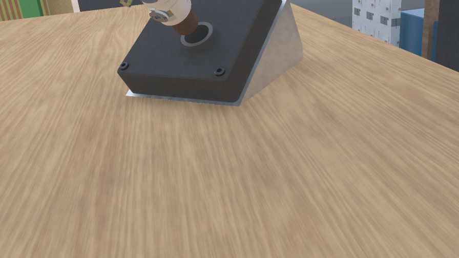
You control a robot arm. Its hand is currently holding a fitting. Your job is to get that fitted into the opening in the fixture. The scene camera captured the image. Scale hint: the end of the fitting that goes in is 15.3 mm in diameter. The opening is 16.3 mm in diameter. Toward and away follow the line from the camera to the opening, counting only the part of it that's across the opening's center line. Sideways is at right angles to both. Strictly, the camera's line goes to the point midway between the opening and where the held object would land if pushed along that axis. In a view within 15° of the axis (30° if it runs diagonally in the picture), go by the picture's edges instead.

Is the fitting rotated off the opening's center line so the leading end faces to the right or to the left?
Right
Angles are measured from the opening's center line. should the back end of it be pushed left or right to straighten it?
right
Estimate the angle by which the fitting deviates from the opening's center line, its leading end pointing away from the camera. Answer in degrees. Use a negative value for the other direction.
15
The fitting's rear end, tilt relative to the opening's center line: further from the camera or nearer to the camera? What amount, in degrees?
15° nearer
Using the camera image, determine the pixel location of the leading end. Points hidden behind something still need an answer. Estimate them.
x=187, y=24
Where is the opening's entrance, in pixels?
x=196, y=33
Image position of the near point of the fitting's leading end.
x=192, y=32
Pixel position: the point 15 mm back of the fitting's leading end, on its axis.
x=175, y=11
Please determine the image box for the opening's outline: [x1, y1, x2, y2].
[184, 24, 208, 43]
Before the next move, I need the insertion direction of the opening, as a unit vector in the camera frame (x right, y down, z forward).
[0.33, 0.58, 0.74]
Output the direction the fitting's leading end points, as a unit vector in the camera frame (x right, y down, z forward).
[0.35, 0.31, 0.88]
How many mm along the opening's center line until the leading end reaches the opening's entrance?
8.7 mm
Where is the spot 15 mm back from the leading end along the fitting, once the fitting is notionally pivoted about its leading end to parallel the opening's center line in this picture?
x=176, y=5
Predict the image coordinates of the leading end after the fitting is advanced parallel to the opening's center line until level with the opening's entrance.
x=192, y=35
